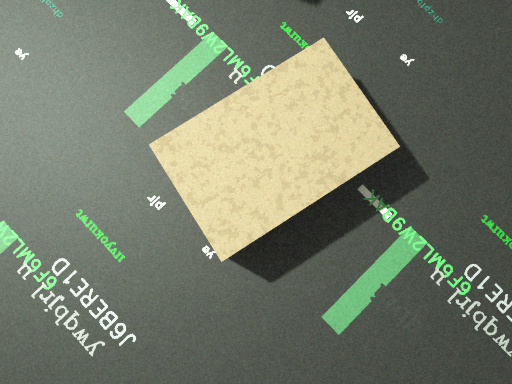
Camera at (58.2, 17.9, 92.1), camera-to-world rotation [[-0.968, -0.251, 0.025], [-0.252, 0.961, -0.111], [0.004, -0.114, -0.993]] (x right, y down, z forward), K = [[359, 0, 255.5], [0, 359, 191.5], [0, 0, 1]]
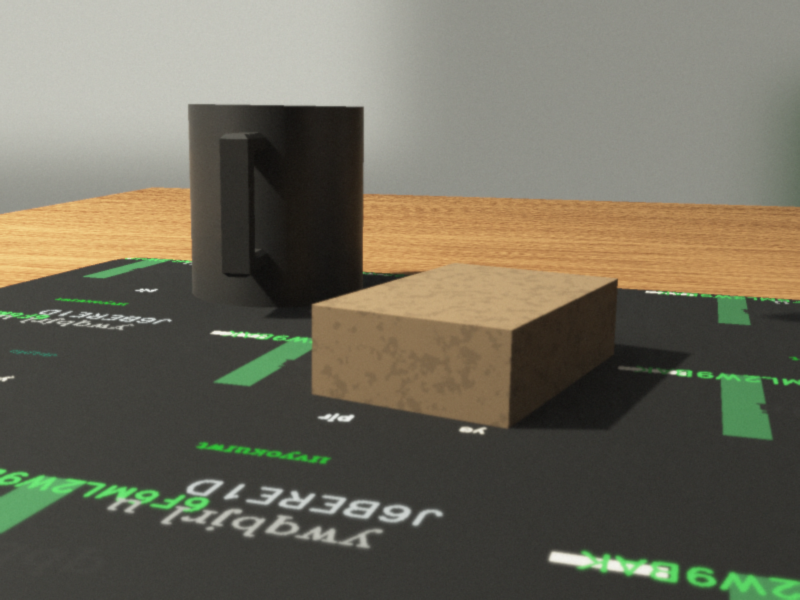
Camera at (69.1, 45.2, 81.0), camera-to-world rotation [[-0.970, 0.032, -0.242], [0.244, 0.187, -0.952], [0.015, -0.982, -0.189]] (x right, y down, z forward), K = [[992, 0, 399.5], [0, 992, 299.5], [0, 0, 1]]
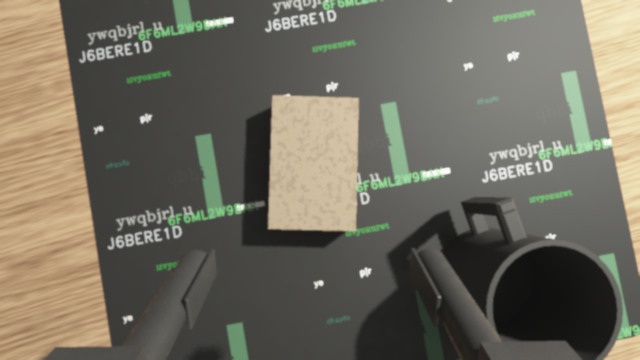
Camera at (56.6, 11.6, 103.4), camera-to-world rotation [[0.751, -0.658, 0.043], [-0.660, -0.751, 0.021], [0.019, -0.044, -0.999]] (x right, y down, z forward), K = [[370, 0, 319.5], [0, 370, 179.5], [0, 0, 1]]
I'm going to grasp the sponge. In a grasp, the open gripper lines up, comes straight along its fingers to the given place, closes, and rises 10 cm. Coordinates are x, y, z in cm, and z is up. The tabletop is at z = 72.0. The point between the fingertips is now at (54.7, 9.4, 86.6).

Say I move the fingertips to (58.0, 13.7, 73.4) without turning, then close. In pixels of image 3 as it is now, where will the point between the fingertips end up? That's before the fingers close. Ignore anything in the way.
(309, 165)

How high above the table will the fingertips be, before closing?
1.4 cm

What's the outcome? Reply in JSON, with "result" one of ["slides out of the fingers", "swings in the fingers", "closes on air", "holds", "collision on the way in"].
{"result": "holds"}

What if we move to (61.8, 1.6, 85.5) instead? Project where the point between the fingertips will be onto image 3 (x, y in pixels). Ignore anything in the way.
(531, 280)

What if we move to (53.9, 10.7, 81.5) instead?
(288, 238)
